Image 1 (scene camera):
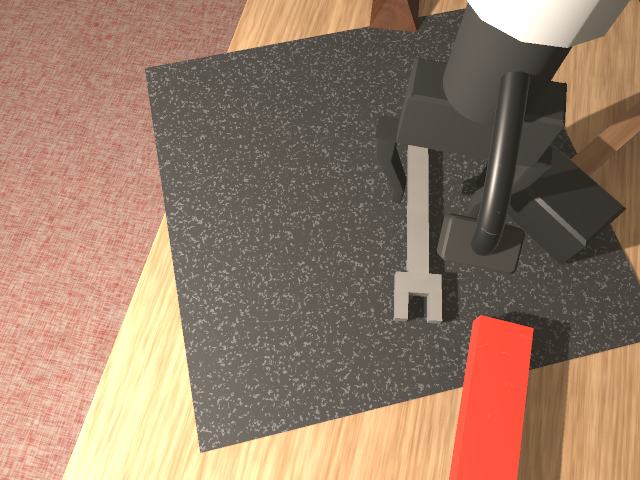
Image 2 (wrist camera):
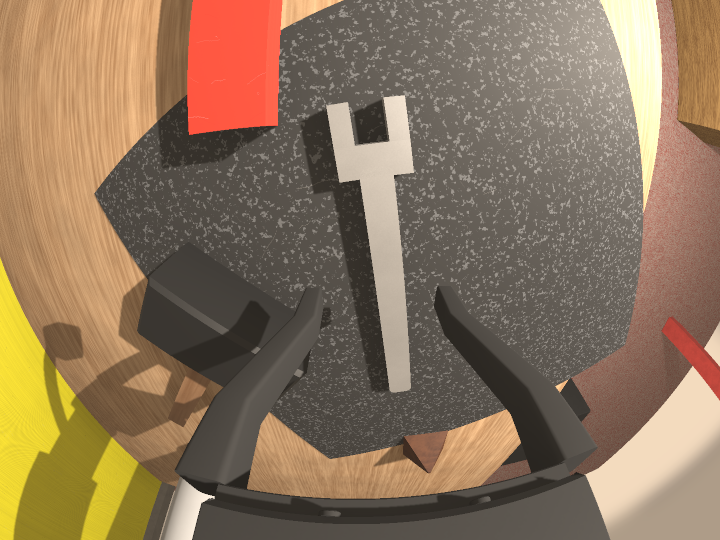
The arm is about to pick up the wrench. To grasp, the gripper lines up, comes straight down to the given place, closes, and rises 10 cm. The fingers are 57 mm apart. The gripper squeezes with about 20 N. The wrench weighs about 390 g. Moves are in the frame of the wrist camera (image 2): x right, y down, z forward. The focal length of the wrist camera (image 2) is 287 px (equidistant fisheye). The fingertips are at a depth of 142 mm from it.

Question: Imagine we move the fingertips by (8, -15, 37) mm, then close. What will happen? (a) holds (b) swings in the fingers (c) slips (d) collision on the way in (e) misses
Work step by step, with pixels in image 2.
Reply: Open fingertips: (342, 268) and (431, 267)
Their height above the table: 6 mm
Way in: clear.
The fingers overlap it by 5 mm from their tips.
Width at the pads: 19 mm
Once gripped, the pads press on it about 5° from head-on.
Weight: about 390 g
Center of mass: (387, 266), 0 mm horizontally from the middle of where it's gripped
The pads can hold that.
Answer: a
